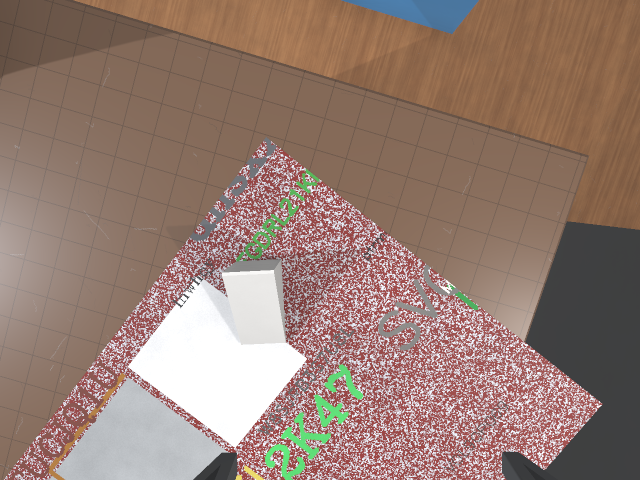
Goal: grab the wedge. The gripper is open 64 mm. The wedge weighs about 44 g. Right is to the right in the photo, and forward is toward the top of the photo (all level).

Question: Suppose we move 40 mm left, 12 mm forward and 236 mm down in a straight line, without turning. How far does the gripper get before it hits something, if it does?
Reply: About 186 mm
